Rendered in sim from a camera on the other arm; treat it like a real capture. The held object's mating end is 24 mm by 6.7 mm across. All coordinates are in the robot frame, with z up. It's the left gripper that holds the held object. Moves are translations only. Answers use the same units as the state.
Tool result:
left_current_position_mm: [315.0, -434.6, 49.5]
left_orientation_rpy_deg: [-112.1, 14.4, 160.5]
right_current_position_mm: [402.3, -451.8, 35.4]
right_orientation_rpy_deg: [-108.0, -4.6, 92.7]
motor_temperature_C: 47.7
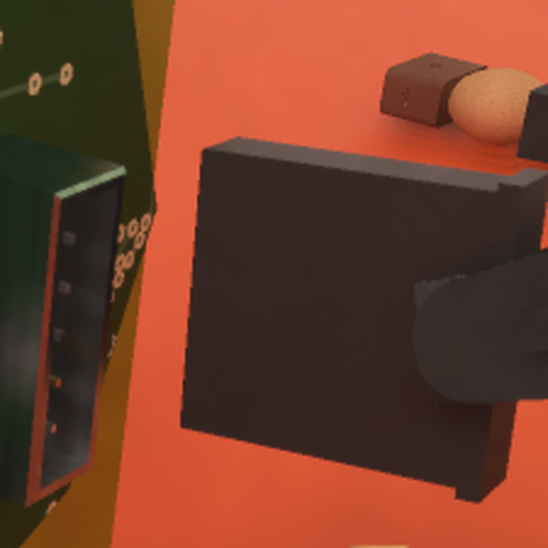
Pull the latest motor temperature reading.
47.7 C
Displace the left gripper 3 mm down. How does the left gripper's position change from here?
[0.0, 0.0, -3.0]
